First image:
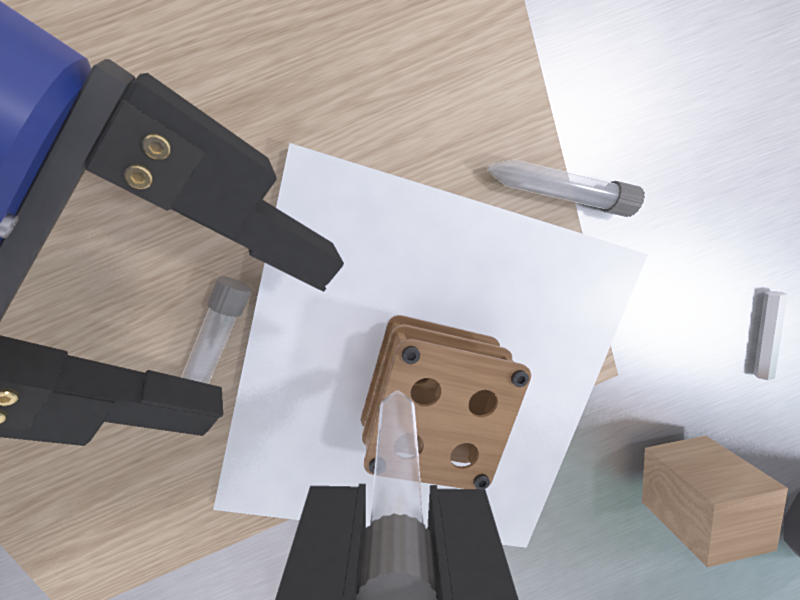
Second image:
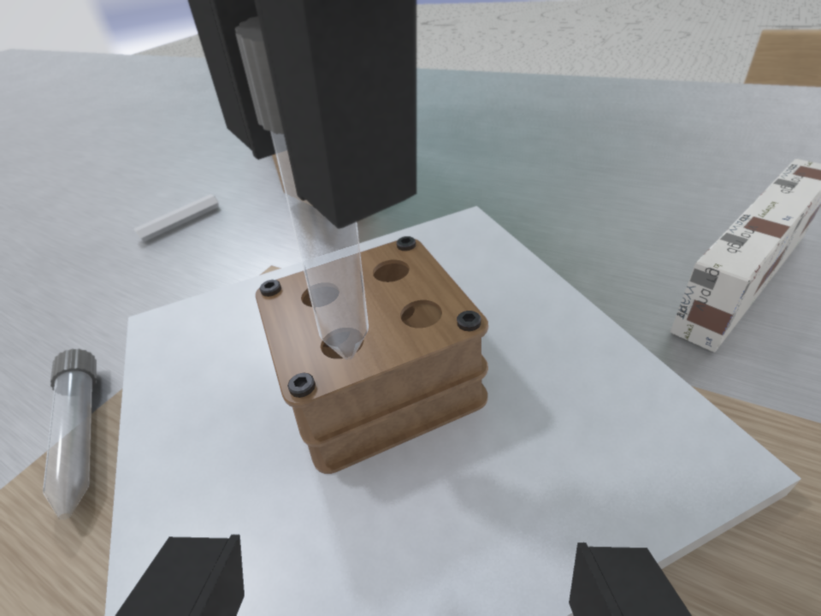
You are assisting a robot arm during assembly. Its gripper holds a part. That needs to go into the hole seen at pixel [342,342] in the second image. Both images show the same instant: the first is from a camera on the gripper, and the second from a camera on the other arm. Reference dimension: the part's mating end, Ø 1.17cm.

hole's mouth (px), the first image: (426, 392)
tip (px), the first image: (397, 394)
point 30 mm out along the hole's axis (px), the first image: (445, 438)
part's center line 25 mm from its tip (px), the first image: (397, 436)
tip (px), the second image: (348, 355)
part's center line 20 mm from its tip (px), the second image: (338, 298)
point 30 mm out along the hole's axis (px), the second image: (316, 254)
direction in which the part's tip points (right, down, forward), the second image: [0.01, 0.69, 0.73]
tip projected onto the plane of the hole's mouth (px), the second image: (353, 374)
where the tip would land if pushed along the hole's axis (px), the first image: (394, 384)
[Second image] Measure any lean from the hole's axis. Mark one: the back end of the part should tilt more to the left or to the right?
left
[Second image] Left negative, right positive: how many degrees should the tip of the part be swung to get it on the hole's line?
3.6°
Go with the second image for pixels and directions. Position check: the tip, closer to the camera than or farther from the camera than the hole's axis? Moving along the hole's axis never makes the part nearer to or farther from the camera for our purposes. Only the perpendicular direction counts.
closer
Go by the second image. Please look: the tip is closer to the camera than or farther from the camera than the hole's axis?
closer
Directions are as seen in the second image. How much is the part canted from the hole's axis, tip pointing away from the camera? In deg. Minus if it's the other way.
6.7
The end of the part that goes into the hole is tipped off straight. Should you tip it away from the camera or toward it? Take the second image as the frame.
toward
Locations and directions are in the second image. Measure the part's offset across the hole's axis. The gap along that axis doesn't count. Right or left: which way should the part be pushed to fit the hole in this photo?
It should be pushed to the left.
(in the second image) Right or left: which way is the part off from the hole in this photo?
It's off to the right.
